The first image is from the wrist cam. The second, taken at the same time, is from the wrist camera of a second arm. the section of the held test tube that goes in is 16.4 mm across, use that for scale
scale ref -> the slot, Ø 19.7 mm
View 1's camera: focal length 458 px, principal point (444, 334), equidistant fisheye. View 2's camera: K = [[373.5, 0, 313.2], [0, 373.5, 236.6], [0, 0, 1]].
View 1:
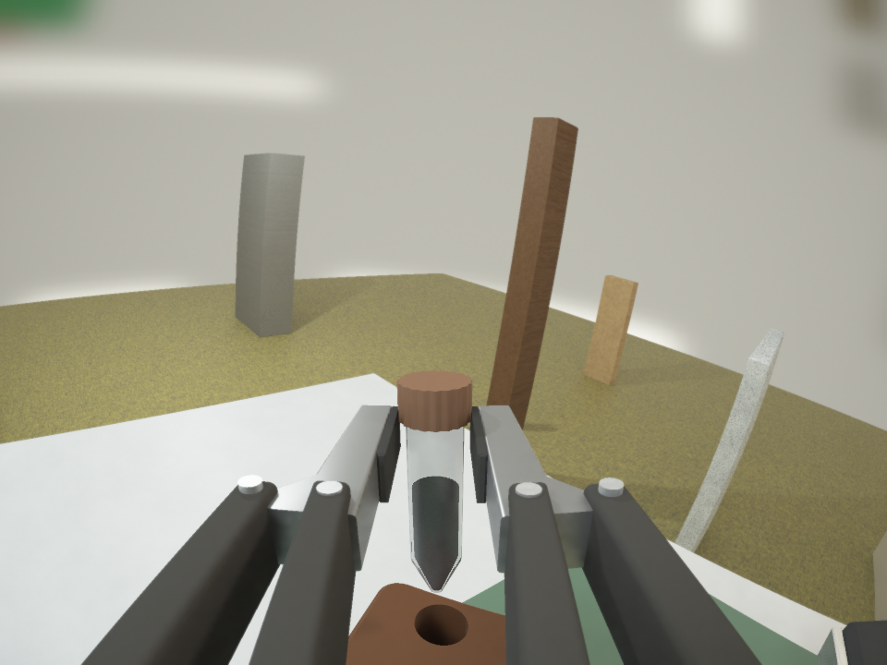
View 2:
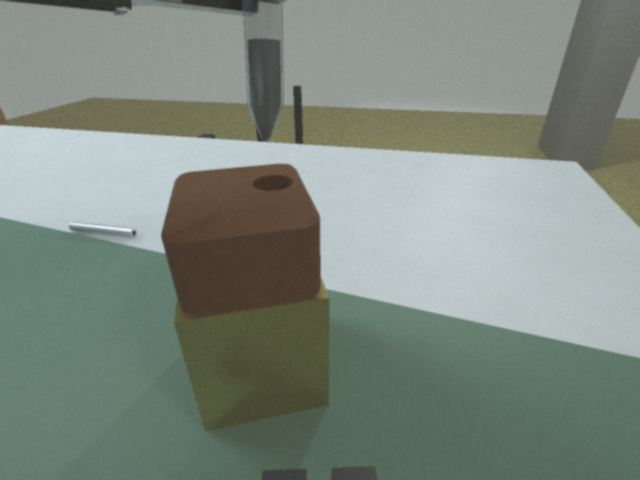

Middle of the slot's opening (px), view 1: (441, 624)
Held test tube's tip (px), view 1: (436, 589)
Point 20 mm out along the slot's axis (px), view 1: (449, 590)
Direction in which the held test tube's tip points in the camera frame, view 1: [0.00, 0.98, 0.18]
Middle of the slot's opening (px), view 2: (272, 182)
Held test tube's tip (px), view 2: (266, 139)
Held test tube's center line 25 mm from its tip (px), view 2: (265, 81)
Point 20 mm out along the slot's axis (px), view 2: (269, 141)
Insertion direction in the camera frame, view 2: [0.02, 0.86, 0.52]
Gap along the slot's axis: 19.7 mm
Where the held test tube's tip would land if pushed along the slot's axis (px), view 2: (270, 179)
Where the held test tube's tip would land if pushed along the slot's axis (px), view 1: (429, 622)
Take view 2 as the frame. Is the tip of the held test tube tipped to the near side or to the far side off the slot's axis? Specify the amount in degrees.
9.7° to the near side
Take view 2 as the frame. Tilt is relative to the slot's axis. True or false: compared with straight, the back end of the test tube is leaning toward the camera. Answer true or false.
false
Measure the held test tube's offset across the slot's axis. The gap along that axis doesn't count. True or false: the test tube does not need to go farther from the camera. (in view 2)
True
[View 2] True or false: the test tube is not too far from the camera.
False
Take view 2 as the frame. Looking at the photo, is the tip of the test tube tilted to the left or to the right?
To the left.
